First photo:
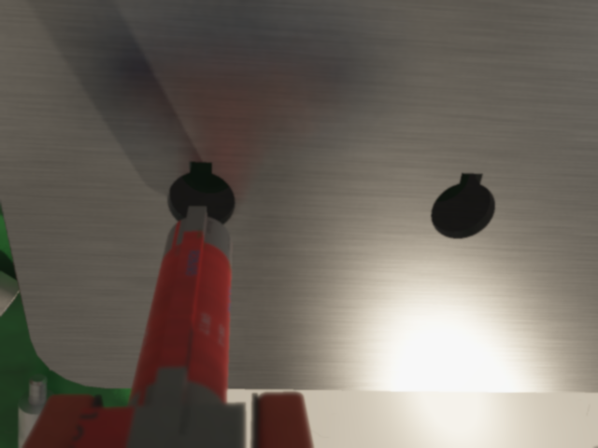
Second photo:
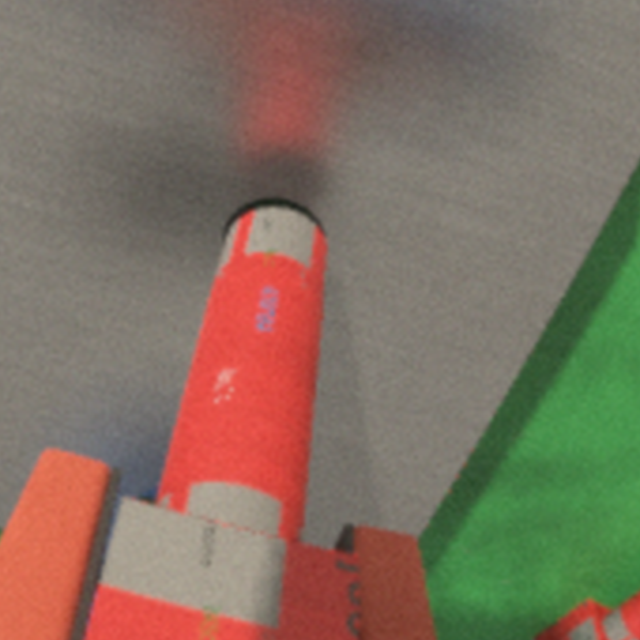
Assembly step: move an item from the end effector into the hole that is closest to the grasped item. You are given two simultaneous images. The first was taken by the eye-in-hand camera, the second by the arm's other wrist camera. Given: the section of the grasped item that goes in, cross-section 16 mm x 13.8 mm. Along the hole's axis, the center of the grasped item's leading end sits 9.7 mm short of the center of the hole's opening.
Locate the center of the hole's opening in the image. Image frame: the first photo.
(201, 201)
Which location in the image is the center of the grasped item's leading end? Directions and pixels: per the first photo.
(199, 243)
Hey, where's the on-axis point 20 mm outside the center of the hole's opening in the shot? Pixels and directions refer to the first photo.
(191, 249)
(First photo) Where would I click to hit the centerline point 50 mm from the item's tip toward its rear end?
(175, 427)
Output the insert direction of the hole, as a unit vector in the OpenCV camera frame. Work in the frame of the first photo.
[-0.05, -0.50, 0.86]
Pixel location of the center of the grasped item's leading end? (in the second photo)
(276, 251)
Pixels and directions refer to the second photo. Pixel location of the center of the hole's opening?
(274, 244)
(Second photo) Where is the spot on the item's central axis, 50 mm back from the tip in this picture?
(224, 549)
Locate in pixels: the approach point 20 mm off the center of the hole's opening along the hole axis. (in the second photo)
(263, 326)
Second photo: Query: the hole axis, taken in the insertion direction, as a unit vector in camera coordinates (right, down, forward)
[-0.05, -0.50, 0.86]
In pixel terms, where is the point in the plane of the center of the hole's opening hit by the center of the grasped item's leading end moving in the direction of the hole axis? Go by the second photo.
(281, 215)
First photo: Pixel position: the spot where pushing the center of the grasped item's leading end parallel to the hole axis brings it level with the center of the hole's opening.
(203, 220)
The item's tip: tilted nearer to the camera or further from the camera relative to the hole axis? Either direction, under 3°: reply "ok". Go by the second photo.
ok
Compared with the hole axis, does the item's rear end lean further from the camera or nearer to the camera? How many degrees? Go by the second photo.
further, 1°
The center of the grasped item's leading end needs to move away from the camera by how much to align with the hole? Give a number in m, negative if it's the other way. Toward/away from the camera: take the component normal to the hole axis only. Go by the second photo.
0.0048
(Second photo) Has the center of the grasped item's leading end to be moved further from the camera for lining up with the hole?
yes
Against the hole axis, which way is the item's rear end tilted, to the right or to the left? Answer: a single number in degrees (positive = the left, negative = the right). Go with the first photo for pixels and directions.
-1
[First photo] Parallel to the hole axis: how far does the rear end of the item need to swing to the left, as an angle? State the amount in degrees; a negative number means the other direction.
1
